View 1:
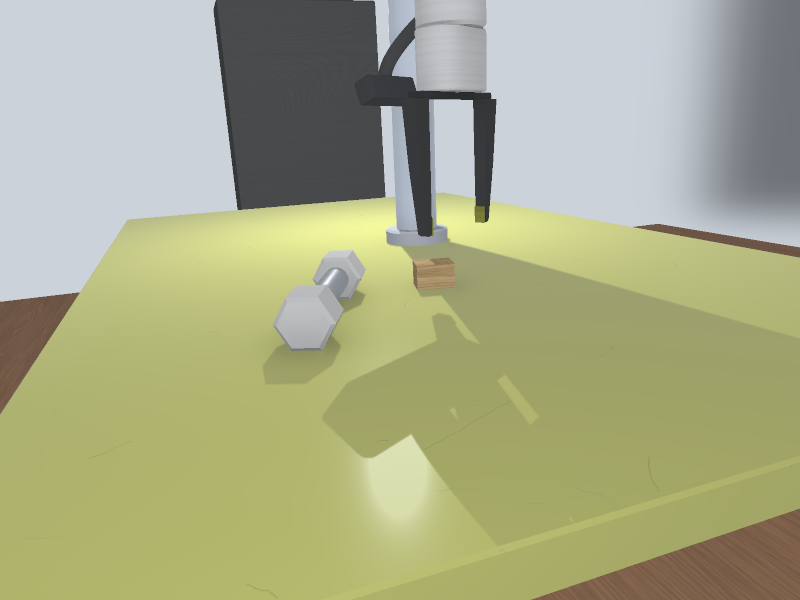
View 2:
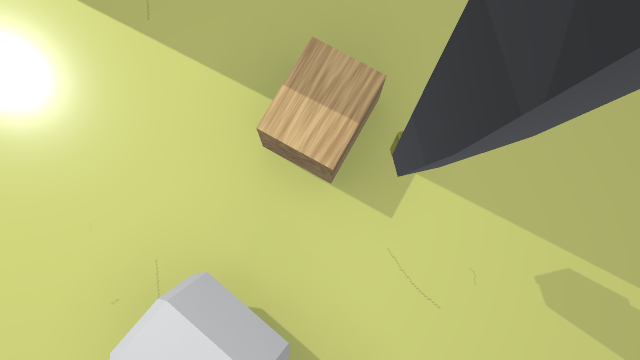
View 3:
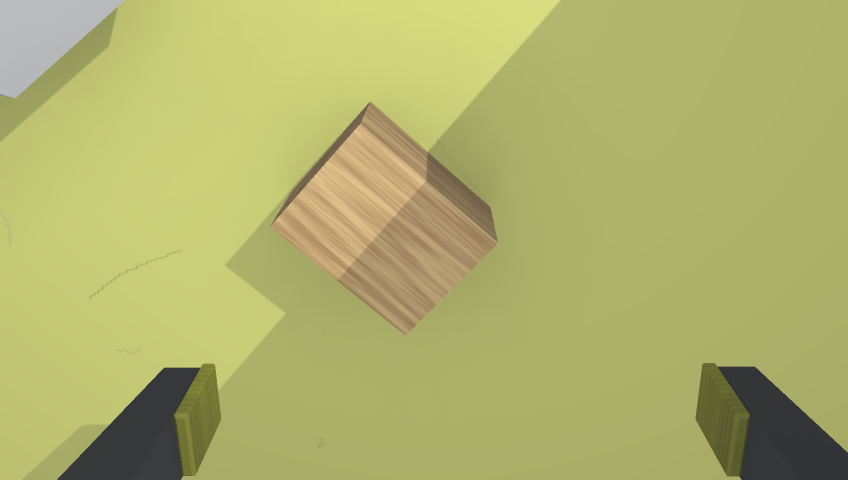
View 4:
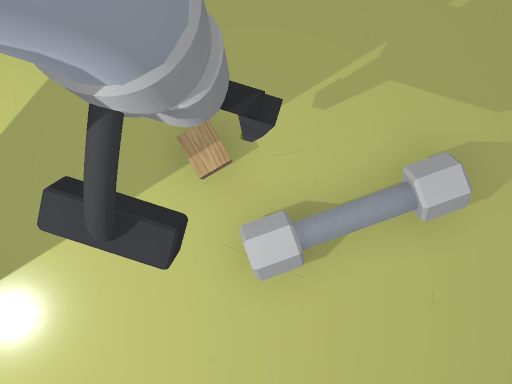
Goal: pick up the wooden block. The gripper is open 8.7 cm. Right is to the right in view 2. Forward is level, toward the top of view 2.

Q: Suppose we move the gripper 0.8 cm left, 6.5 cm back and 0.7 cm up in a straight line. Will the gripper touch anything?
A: No.
